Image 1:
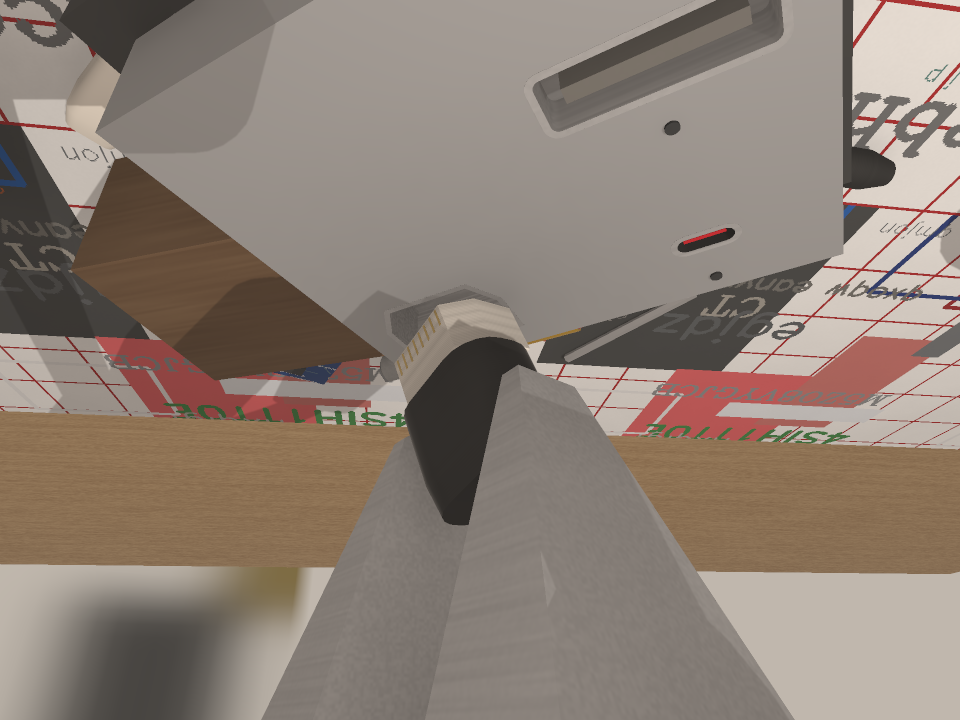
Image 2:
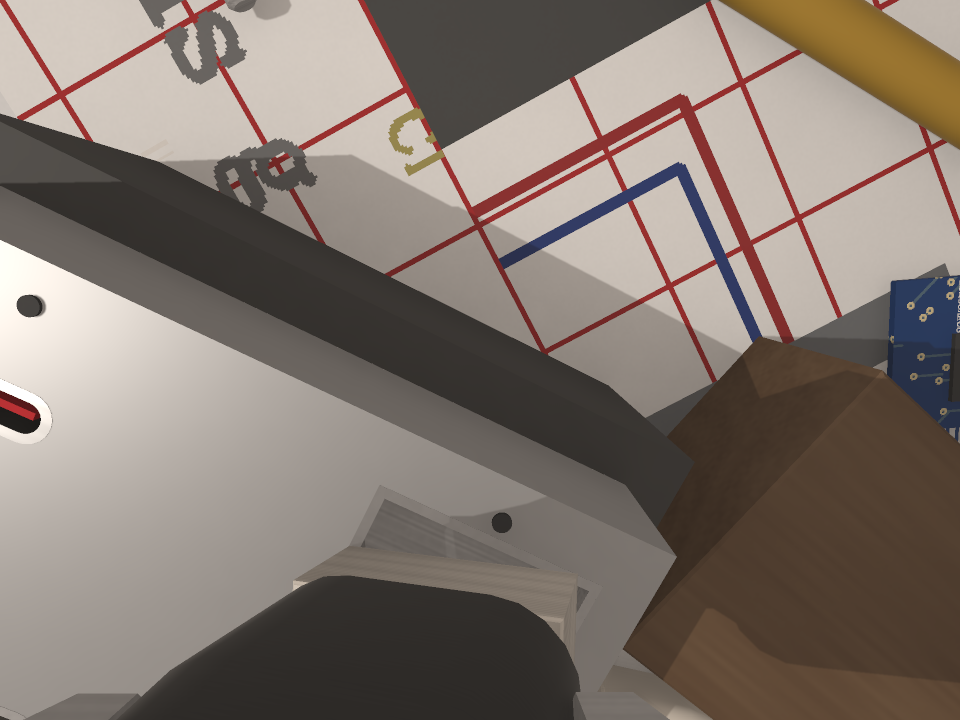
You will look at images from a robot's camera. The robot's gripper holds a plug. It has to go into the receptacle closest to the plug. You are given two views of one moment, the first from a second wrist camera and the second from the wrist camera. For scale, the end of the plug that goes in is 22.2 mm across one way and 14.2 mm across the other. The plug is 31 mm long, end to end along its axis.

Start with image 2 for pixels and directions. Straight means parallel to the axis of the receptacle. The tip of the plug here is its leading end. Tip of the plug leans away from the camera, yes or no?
Yes

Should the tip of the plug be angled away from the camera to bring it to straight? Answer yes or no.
no

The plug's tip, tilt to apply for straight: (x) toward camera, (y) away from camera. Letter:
x

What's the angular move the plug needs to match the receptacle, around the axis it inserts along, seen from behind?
26 degrees clockwise

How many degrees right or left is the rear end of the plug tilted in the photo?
17° left.
